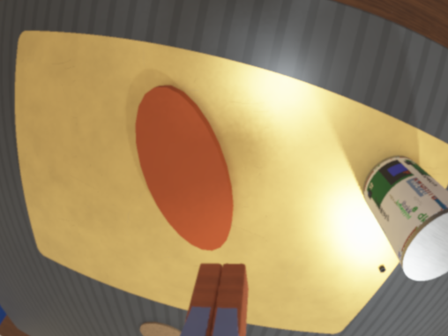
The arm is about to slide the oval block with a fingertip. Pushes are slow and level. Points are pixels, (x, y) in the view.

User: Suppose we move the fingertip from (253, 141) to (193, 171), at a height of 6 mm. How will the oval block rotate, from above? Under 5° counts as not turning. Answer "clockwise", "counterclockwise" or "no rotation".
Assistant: no rotation
